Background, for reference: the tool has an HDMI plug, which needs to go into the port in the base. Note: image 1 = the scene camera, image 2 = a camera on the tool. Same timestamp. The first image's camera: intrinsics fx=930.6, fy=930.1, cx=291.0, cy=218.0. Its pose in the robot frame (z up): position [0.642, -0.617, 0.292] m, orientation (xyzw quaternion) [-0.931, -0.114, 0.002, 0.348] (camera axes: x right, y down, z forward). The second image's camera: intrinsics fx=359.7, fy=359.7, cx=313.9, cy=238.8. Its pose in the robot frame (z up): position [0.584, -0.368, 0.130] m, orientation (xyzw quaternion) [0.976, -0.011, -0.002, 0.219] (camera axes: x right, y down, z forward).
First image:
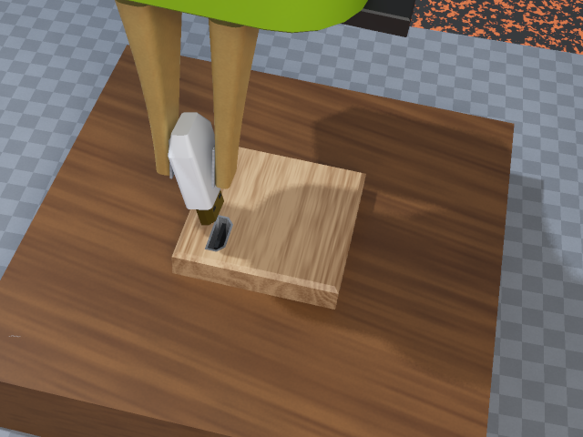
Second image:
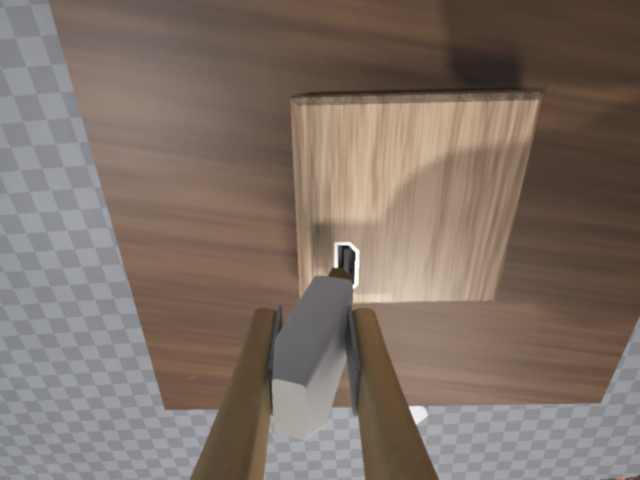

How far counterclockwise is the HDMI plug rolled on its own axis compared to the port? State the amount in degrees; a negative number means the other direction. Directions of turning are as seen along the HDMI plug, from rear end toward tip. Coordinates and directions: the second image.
-1
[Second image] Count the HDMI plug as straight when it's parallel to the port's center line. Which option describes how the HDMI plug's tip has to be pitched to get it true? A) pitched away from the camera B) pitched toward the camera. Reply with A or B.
B
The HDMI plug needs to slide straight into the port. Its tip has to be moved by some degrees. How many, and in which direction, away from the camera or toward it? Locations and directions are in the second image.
6 degrees, toward the camera.
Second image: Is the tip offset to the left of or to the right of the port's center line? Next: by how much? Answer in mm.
left, 2.3 mm
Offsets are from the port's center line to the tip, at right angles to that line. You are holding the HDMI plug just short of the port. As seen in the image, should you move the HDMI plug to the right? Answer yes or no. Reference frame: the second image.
Yes
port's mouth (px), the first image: [220, 233]
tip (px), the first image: [214, 211]
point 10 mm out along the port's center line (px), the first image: [220, 215]
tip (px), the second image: [341, 293]
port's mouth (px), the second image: [346, 268]
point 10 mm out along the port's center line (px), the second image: [349, 288]
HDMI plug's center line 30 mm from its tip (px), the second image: [303, 377]
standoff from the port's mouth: 11.6 mm
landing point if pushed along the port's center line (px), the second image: [338, 269]
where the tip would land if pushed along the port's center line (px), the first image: [213, 233]
